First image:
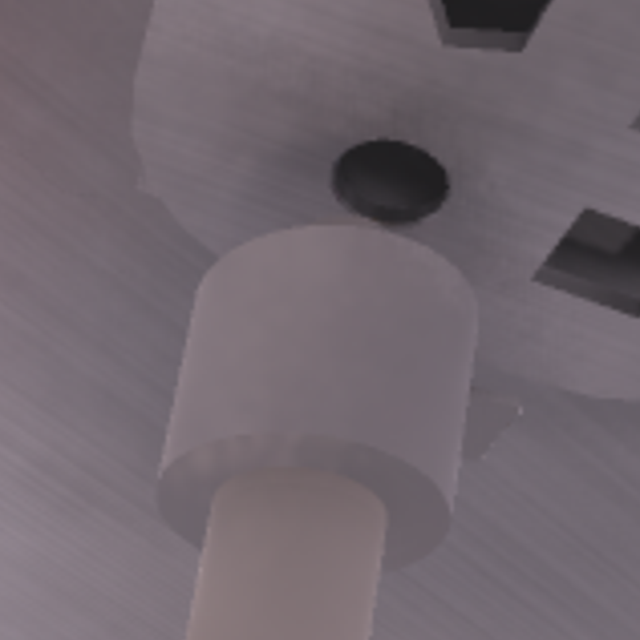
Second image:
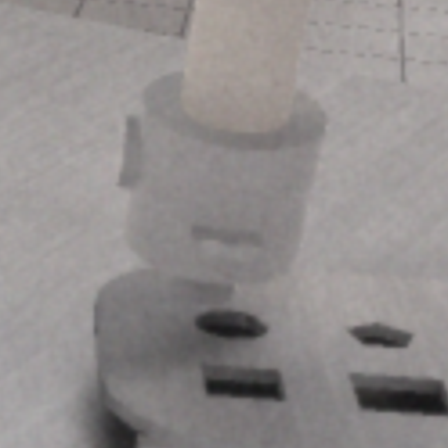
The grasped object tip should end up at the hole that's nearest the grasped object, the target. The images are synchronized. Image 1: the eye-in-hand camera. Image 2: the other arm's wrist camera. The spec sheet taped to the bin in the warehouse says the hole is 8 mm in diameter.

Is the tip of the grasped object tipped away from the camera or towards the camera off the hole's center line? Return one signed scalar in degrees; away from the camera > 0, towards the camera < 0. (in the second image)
8
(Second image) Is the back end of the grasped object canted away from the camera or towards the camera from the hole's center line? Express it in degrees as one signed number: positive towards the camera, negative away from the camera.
8
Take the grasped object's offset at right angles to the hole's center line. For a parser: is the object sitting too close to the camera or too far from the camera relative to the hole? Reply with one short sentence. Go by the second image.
It is too far from the camera.
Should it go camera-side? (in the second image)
Yes.
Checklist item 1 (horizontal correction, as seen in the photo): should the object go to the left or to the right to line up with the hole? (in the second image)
Right
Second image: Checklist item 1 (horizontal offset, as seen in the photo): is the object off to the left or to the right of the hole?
Left
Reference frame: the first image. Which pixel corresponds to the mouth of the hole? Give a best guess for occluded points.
x=389, y=185
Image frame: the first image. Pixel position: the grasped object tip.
x=344, y=248
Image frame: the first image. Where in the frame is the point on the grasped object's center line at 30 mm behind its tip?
x=280, y=616
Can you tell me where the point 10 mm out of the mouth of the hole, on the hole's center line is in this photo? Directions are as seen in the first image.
x=347, y=297
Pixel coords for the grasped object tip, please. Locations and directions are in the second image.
x=202, y=289
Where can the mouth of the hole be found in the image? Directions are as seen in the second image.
x=230, y=324
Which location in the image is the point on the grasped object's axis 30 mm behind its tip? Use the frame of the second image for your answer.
x=246, y=39
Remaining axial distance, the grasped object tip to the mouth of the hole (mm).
3.5 mm
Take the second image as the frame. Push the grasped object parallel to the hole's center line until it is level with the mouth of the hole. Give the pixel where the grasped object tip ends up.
x=199, y=318
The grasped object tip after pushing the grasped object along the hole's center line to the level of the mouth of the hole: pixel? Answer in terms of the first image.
x=358, y=210
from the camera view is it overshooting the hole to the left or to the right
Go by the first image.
to the left
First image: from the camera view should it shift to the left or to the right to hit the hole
to the right
